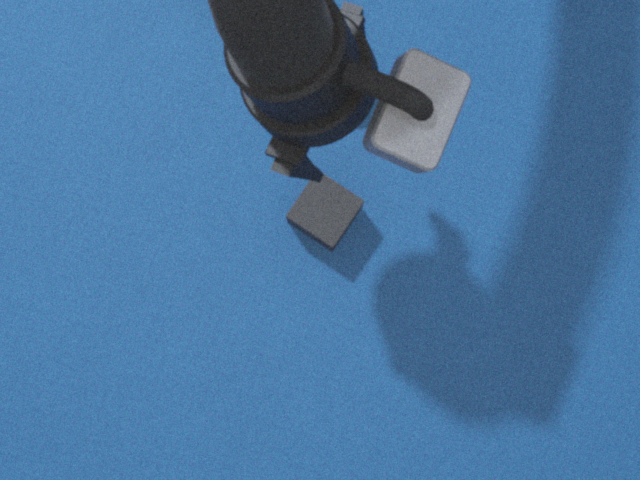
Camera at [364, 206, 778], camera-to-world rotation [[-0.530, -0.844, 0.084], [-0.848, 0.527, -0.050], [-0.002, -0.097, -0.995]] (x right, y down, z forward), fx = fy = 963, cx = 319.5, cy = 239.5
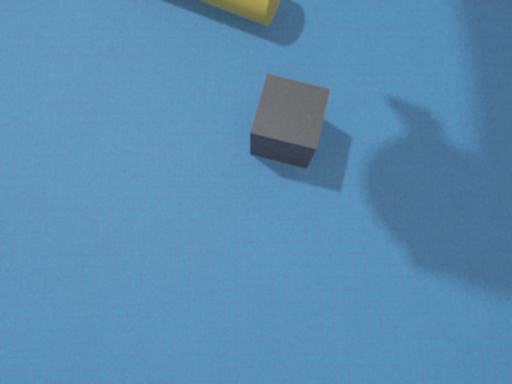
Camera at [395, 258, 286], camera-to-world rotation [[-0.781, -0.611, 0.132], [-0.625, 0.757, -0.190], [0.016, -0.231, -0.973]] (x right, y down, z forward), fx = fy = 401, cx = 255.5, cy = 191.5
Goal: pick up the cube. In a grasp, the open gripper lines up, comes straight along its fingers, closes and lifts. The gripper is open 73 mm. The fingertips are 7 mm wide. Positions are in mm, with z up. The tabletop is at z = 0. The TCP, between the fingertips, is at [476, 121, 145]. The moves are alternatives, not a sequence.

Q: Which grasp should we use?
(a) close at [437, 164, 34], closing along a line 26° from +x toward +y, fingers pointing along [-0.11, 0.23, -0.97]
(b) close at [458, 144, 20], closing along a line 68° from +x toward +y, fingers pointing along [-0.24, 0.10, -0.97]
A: (a)

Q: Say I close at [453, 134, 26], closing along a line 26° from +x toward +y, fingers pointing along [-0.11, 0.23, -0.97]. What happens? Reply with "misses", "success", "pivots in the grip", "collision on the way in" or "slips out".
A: success

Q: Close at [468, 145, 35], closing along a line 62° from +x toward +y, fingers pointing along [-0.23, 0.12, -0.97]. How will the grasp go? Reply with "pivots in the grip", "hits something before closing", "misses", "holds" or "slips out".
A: slips out

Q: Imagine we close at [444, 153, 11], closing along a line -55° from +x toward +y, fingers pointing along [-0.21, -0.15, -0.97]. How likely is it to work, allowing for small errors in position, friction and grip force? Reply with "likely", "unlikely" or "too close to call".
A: likely

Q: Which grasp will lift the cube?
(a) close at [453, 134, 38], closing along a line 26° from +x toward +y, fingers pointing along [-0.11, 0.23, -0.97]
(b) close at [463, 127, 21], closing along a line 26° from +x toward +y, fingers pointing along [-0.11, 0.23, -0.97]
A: (a)

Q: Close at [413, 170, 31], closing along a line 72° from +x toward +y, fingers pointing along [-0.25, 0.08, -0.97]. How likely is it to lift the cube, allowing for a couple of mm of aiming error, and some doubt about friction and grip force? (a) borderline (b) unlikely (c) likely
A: b

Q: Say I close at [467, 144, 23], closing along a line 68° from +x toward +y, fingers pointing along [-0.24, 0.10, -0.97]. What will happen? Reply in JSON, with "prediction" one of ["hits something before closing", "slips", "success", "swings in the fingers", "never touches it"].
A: {"prediction": "slips"}

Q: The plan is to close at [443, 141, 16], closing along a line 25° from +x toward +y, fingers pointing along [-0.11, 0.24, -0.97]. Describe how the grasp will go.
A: It's held firmly, and lifts cleanly.

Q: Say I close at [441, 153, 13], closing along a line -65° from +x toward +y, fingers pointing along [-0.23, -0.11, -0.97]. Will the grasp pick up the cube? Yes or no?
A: Yes
